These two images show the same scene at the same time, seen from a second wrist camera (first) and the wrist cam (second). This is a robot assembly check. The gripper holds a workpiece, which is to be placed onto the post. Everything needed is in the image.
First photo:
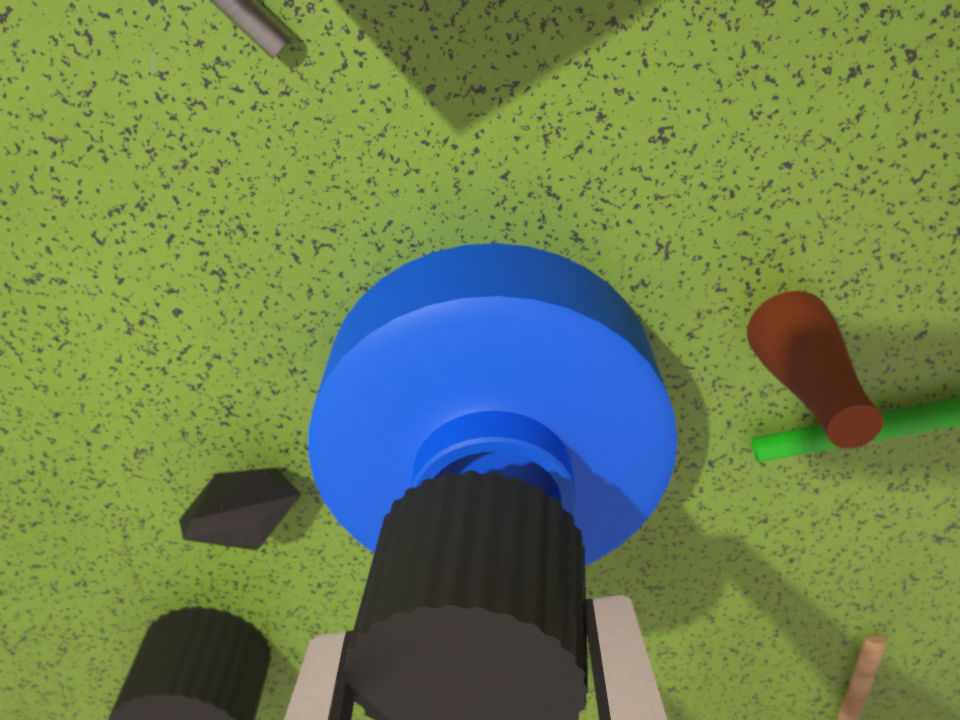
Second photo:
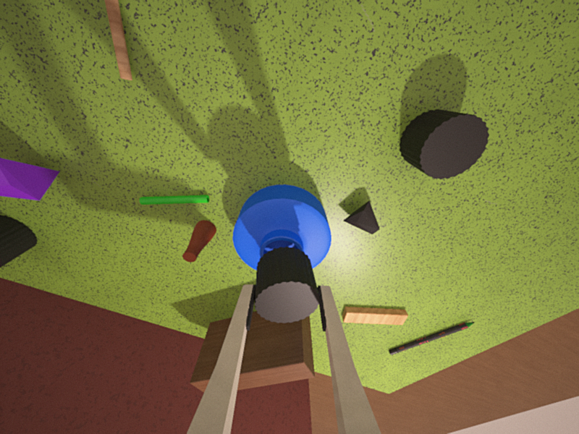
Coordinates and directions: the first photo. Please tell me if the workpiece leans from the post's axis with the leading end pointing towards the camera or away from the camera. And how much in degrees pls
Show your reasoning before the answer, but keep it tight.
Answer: If it were straight, the workpiece would be seen about 46° from end-on
It's seen about 47° from end-on
Its back end leans 47 - 46 = 1° away from the camera, so its leading end points towards the camera
=> towards, 1 degree
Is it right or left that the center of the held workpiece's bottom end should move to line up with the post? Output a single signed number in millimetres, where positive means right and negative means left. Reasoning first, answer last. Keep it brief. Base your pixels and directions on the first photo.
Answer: Leading end at [481, 548], post at [493, 505]
Gap along the axis ≈ 12.8 mm
Pushed straight on, it lands at [481, 503]
Its miss has a component of 11.6 px left
Scale that way ≈ 4.78 px/mm
Offset = 11.6 / 4.78 = 2.4 mm
=> +2.4
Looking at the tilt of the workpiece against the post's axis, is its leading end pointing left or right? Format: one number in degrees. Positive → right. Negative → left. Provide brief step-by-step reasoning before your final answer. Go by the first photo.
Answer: Leading end at [481, 548]
30 mm back along its center line: [464, 685]
If it were straight, that would be at [481, 684]
The difference has a component of 16.8 px left
At about 6.13 px/mm, that's 16.8 / 6.13 = 2.7 mm
Its back end leans asin(2.7 / 30) = 5° that way, so its leading end points right
=> +5
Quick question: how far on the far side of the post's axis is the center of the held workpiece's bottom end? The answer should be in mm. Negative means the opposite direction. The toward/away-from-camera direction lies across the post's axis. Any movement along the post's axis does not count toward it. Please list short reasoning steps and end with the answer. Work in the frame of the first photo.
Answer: The first photo: leading end at [481, 548], post at [493, 505]
The second photo: leading end at [284, 267], post at [281, 254]
Let g be the gap along the axis, d the offset away from the first photo's camera, and s the offset to the right in the first photo
s ≈ -2.4 mm
In the first photo it looks 8.3 mm out along the axis: 0.68 g + 0.74 d + 0.01 s = 8.3
In the second photo it looks 9.3 mm out along the axis: 0.67 g - 0.73 d - 0.11 s = 9.3
Solving: g = 12.9 mm, d = -0.6 mm
=> -0.6
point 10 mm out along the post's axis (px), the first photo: [493, 539]
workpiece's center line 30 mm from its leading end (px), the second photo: [287, 303]
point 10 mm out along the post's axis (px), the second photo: [281, 263]
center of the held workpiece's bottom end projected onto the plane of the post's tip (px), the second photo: [284, 255]
